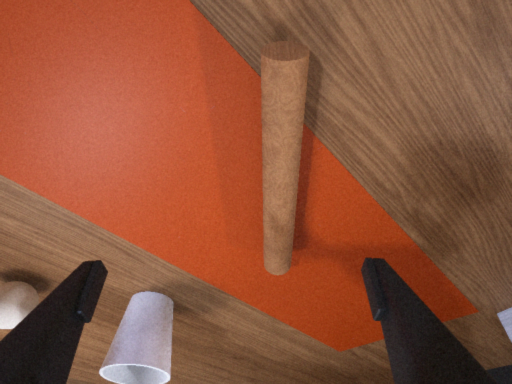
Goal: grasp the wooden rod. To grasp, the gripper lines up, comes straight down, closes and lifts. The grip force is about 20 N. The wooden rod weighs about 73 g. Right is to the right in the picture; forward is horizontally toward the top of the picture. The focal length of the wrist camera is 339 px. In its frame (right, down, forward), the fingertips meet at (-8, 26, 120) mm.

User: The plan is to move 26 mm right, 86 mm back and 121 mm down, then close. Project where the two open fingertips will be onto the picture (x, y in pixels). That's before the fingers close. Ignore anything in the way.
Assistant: (221, 193) and (336, 192)

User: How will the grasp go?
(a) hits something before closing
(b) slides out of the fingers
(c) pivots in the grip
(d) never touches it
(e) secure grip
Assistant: e
